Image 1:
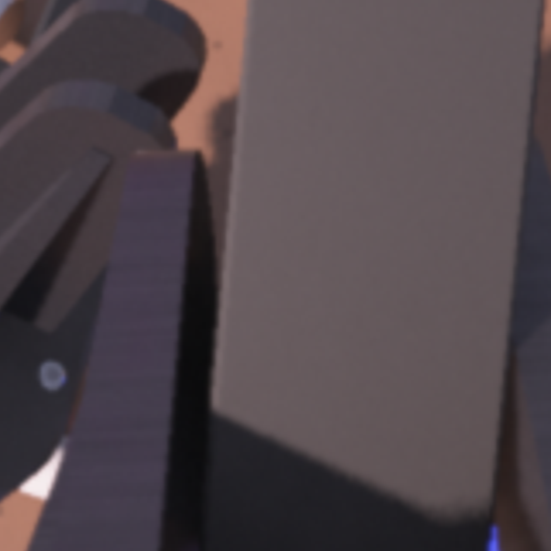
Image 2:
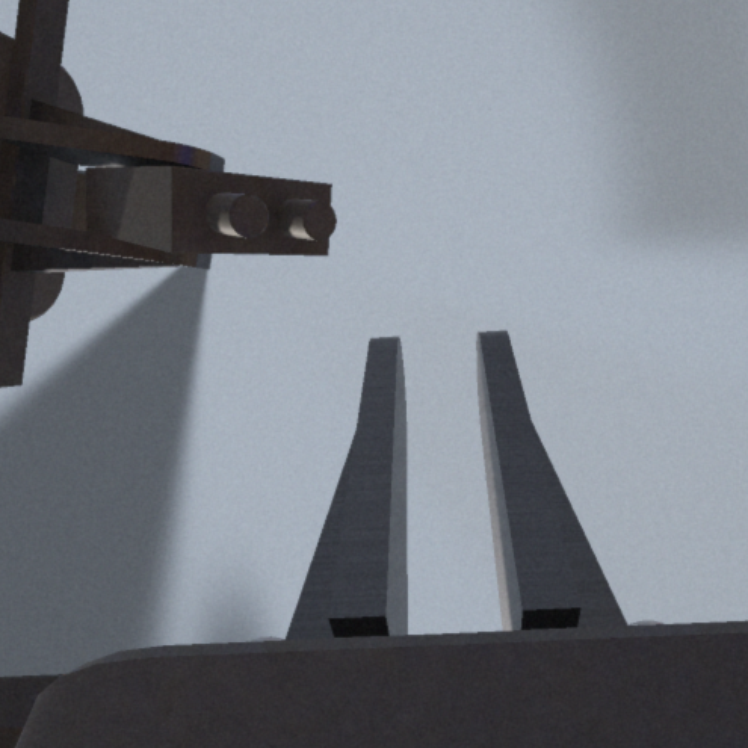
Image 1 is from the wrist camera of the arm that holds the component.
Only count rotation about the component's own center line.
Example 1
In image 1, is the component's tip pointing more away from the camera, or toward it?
Away

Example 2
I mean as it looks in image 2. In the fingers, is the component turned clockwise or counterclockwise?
Counterclockwise
